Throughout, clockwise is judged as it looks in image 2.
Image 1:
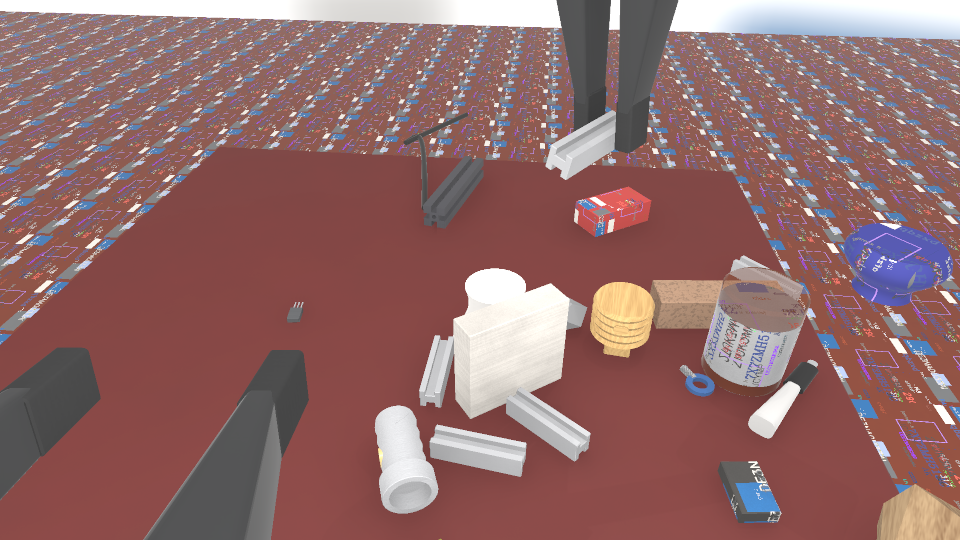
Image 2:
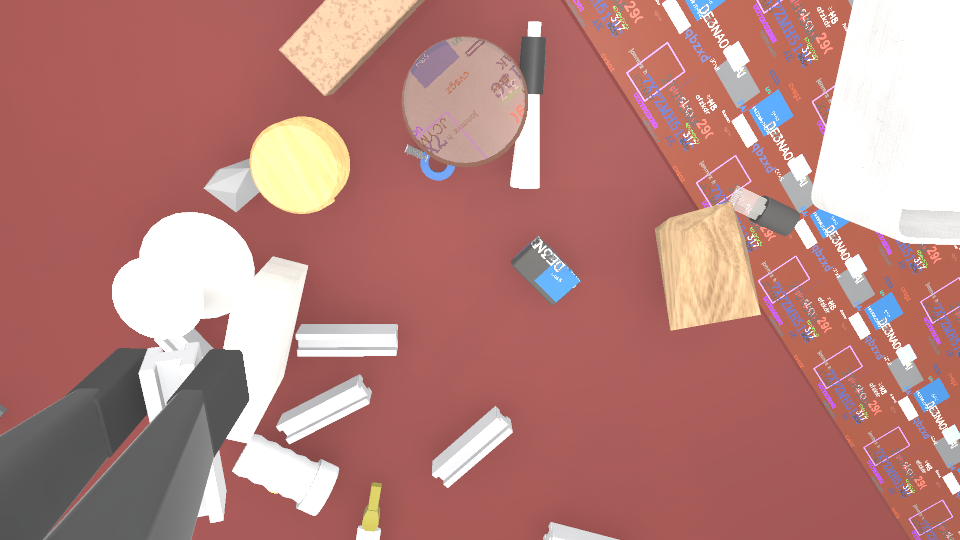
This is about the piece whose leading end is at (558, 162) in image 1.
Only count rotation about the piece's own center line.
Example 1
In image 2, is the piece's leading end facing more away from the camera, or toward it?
Away

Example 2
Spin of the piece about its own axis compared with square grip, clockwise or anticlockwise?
Anticlockwise

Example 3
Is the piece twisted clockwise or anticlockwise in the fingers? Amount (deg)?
18° anticlockwise
